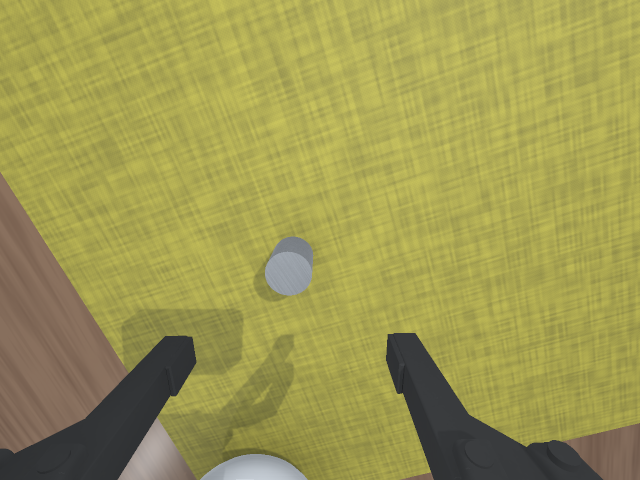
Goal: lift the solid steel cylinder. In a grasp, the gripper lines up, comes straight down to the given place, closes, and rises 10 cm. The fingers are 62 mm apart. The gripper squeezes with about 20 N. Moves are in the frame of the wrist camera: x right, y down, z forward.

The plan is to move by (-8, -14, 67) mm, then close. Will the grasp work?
No.
